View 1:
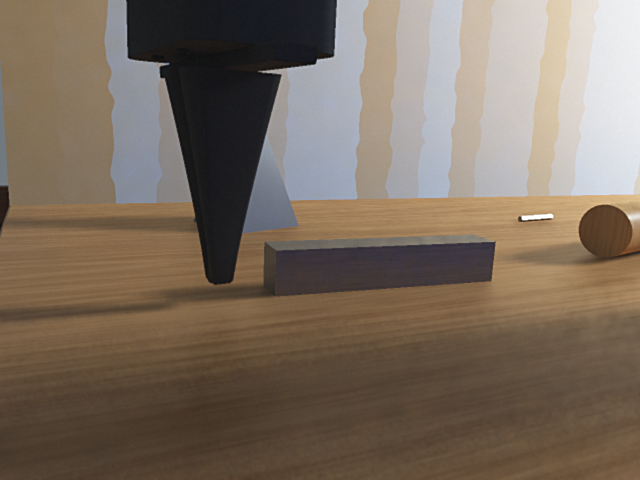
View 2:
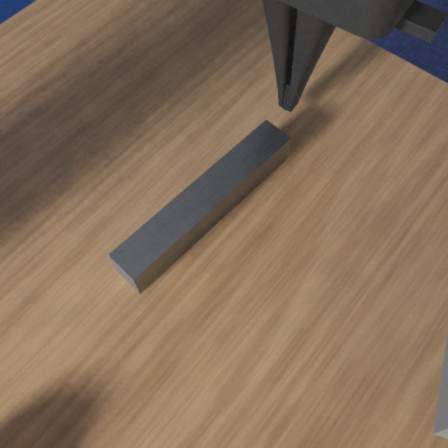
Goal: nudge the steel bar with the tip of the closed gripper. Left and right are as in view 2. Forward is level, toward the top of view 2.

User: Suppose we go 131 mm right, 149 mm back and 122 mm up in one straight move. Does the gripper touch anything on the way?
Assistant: No
